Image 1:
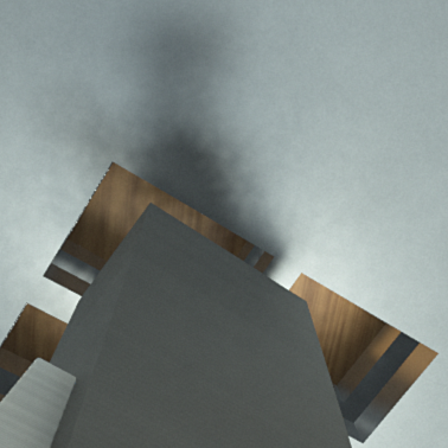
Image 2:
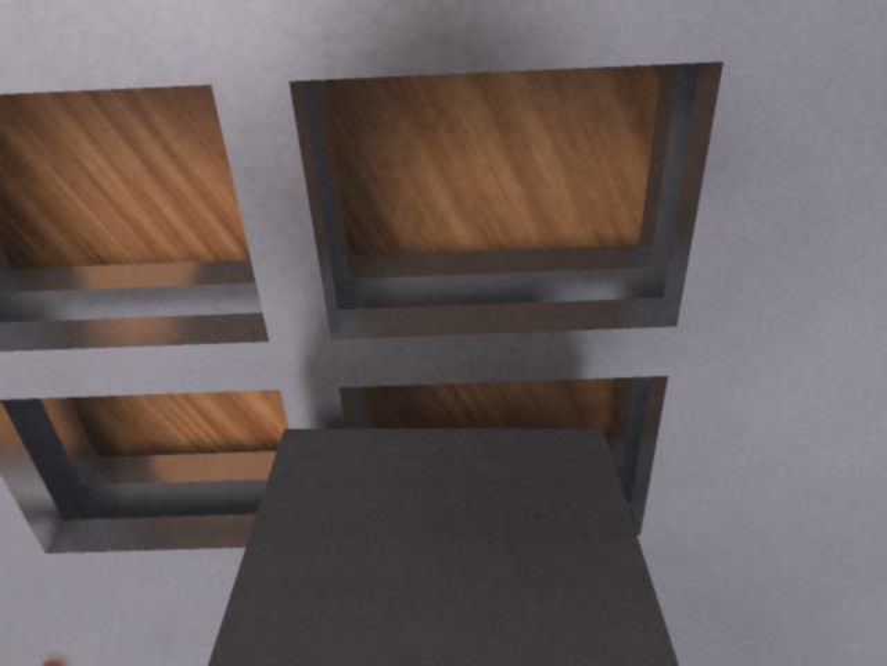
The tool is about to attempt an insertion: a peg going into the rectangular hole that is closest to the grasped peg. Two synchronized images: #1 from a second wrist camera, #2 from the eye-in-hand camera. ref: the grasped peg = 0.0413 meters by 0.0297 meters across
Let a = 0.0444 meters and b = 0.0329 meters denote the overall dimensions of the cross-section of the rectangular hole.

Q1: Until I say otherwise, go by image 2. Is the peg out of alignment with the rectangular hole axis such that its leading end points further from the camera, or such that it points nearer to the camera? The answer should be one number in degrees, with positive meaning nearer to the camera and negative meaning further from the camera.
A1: -7
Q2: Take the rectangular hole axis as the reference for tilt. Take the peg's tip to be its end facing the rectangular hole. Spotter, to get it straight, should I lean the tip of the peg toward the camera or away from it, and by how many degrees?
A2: Toward the camera, 7°
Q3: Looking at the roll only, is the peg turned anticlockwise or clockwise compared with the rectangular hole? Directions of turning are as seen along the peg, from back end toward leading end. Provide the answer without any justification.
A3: Clockwise
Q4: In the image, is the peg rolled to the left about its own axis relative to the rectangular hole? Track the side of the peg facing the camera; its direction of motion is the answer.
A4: No
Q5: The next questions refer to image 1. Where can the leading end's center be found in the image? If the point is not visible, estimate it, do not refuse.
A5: (192, 297)
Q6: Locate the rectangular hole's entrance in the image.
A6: (159, 266)
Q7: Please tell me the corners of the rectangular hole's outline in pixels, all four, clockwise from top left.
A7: (112, 161), (274, 256), (201, 359), (42, 276)
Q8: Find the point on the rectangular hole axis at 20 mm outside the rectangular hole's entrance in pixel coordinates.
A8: (153, 314)
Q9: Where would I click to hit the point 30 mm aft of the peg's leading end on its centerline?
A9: (183, 413)
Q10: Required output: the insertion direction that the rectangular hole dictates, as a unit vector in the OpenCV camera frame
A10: [-0.05, -0.23, 0.97]
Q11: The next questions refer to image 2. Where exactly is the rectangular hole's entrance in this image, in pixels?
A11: (502, 467)
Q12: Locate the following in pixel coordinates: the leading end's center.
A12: (443, 509)
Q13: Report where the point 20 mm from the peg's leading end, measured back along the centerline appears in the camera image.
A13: (443, 628)
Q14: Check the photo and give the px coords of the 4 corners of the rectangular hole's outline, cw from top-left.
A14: (339, 387), (668, 375), (640, 535), (364, 543)
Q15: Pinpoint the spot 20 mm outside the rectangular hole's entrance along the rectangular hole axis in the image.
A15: (513, 584)
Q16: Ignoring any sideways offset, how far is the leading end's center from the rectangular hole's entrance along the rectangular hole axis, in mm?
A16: 7.2 mm
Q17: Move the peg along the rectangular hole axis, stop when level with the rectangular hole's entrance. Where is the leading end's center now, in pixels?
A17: (443, 472)
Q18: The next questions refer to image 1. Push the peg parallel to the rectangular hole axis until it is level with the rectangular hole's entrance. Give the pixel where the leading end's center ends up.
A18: (191, 282)
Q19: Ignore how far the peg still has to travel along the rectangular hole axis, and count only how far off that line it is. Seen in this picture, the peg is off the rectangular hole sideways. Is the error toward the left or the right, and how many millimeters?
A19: Toward the right, 7.9 mm
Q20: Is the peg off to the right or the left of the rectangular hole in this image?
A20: The right
